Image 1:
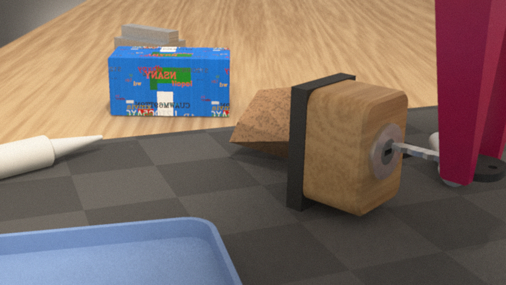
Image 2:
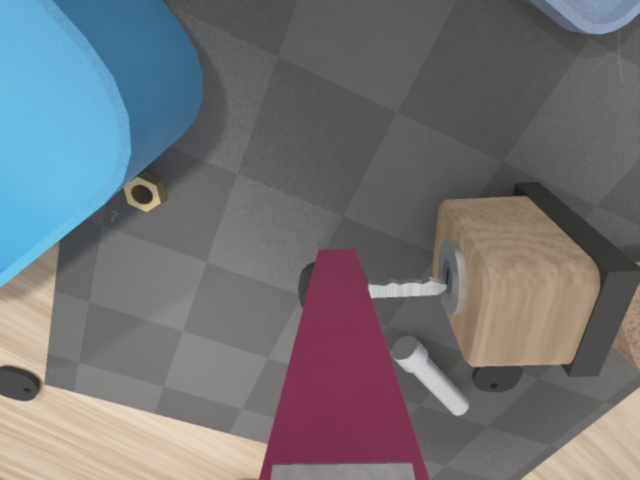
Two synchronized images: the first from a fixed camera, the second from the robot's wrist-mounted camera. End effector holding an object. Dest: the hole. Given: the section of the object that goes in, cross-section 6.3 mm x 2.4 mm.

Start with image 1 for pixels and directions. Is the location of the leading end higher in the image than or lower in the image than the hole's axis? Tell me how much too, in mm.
Higher, 3.3 mm
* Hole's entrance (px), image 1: (388, 152)
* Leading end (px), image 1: (392, 145)
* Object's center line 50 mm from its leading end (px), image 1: (503, 173)
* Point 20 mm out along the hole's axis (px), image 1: (428, 163)
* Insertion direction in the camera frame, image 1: [-0.75, -0.23, 0.61]
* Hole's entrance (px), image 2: (447, 276)
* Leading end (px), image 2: (445, 285)
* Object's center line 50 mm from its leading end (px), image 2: (299, 291)
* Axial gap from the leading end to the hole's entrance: 1.4 mm
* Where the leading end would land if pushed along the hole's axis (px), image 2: (449, 284)
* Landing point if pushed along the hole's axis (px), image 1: (390, 144)
